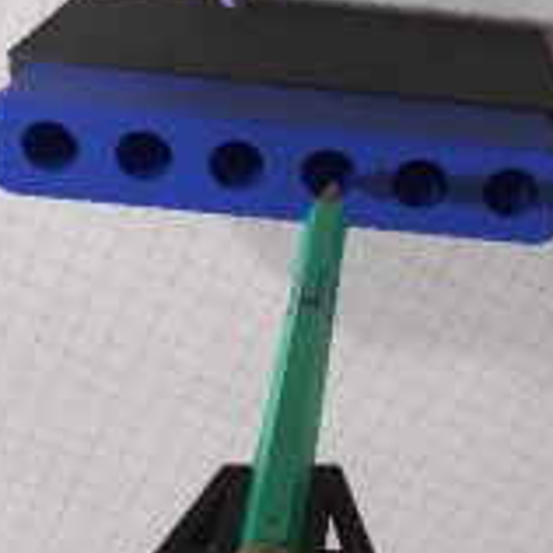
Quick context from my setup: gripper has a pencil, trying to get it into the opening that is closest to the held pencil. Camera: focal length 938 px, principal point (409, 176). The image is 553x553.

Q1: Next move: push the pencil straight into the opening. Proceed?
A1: Yes. It's lined up and straight, so guide it straight in.
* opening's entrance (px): (328, 174)
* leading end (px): (333, 182)
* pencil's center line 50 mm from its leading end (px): (312, 302)
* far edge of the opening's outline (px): (324, 199)
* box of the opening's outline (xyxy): [300, 149, 356, 199]
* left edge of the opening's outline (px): (300, 169)
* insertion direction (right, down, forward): [0.01, -0.45, 0.89]
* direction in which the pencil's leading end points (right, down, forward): [0.01, -0.46, 0.89]
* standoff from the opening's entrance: 0.0008 m
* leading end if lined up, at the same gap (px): (328, 176)
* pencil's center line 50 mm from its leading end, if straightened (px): (312, 301)
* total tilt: 0°
